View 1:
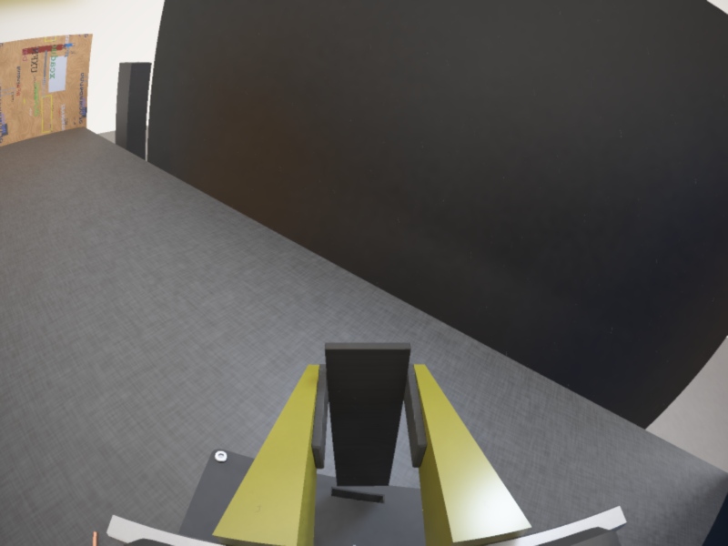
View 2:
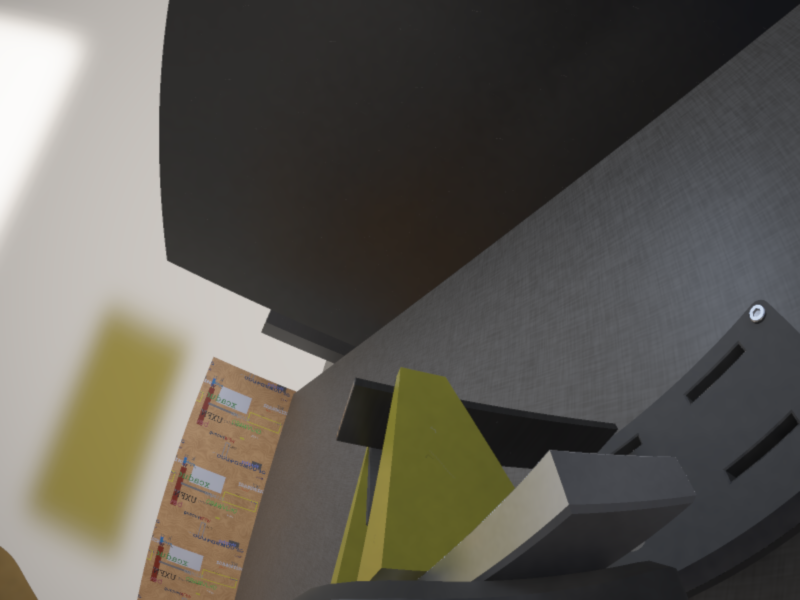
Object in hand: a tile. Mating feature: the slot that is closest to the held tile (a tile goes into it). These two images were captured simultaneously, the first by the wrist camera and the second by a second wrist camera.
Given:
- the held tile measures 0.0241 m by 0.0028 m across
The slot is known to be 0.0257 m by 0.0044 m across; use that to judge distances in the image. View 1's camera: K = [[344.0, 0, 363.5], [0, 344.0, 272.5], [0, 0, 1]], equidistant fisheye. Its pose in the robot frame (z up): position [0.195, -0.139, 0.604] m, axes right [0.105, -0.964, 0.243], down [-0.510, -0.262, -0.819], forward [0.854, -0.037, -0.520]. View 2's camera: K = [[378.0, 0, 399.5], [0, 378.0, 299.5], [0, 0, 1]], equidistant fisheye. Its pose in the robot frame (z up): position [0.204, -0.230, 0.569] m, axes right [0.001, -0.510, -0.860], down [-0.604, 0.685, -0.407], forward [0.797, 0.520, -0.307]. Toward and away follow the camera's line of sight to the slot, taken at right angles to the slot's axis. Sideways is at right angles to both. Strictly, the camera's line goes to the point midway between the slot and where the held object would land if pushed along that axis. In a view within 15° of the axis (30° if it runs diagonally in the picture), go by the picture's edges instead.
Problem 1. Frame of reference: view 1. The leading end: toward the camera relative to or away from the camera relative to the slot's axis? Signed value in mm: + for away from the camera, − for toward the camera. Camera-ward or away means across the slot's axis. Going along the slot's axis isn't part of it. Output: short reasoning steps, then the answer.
View 1: leading end at x=362, y=483, slot at x=358, y=495
View 2: leading end at x=597, y=448, slot at x=612, y=459
Let g be the gap along the axis, d the offset away from view 1's camera, and s the offset to the right in view 1
s ≈ -0.6 mm
In view 1 it looks 6.2 mm out along the axis: 0.54 g + 0.84 d = 6.2
In view 2 it looks -1.0 mm across the axis (down is positive): -0.84 d - 0.55 s = -1.0
Solving: g = 9.0 mm, d = 1.6 mm
=> 1.6
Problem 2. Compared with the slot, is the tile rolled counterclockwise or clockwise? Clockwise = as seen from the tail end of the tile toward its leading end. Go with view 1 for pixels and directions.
counterclockwise
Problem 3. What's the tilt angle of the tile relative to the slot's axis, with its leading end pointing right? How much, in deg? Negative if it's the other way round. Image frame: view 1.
10
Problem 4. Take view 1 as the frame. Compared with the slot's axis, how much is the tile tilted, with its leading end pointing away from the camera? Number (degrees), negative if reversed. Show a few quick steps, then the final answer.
Leading end at x=362, y=483
50 mm back along its center line: x=365, y=426
If it were straight, that would be at x=395, y=416
The difference has a component of 18.7 px toward the camera
At about 1.89 px/mm, that's 18.7 / 1.89 = 9.9 mm
Its tail end leans asin(9.9 / 50) = 11° that way, so its leading end points away from the camera
=> 11
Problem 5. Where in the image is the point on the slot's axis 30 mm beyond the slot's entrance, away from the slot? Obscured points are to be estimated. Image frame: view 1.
x=375, y=463
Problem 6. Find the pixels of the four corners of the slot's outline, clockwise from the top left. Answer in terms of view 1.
x=332, y=487, x=383, y=495, x=383, y=502, x=331, y=495
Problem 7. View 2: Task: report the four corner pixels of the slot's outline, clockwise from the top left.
x=586, y=472, x=637, y=434, x=640, y=444, x=588, y=481
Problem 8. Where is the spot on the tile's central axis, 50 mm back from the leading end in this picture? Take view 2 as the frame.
x=476, y=435
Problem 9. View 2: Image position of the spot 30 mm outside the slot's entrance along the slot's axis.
x=561, y=434
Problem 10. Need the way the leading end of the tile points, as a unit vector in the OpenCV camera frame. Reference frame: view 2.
[0.95, 0.25, 0.17]
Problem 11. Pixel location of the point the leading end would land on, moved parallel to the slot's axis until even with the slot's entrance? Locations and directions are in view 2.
x=611, y=455
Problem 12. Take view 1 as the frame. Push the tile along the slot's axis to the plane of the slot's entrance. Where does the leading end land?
x=358, y=492
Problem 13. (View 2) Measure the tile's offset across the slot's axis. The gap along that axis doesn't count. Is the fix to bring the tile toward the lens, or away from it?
Toward the lens, 1.4 mm.
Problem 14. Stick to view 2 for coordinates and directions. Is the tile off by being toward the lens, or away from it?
Away from the lens, 1.4 mm.
